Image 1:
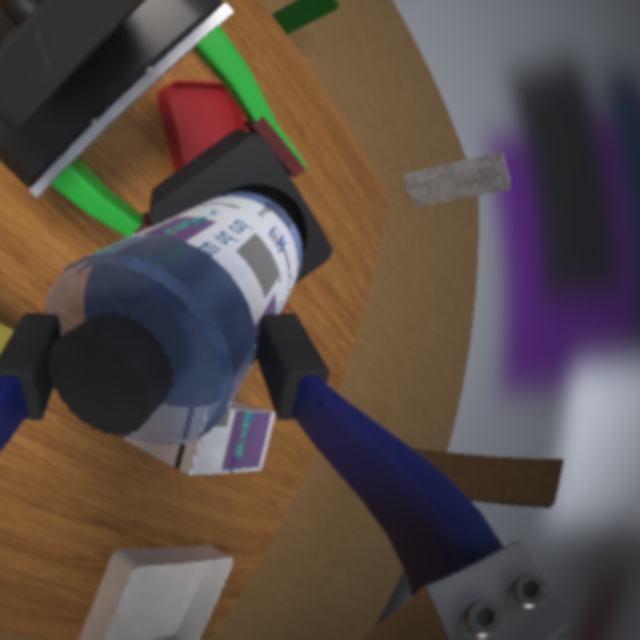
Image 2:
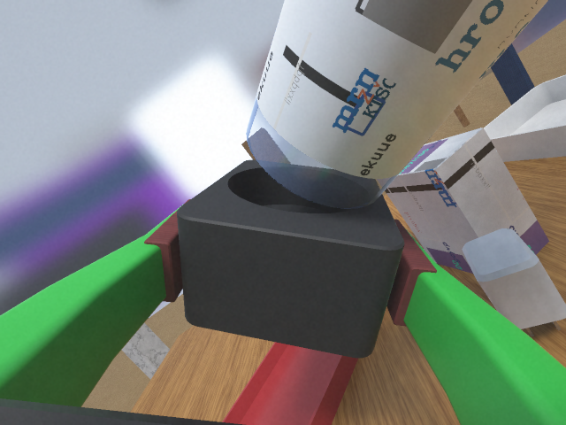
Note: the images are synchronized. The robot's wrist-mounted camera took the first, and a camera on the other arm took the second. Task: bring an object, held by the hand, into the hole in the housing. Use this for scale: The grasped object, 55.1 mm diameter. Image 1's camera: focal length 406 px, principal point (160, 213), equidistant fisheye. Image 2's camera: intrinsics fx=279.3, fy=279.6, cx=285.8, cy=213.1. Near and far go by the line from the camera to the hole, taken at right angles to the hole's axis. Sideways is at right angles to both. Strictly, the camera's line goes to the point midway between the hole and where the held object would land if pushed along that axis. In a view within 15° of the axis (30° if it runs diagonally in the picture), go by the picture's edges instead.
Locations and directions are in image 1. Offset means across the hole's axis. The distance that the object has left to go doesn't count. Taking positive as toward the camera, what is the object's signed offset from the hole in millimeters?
+3.9 mm
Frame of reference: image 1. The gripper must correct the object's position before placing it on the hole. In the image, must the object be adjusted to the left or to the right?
To the right
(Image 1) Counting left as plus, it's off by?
6.1 mm
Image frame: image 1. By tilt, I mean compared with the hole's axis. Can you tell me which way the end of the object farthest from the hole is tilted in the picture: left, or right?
Left
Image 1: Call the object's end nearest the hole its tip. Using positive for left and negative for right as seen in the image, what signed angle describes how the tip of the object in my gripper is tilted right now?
-21.2°
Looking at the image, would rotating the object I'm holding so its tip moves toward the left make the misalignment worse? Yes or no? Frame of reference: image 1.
No
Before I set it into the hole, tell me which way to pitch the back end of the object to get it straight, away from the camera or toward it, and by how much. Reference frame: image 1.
Away from the camera by 18.5°
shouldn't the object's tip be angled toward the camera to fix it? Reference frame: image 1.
yes
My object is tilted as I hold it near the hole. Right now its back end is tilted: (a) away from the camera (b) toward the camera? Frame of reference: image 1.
b
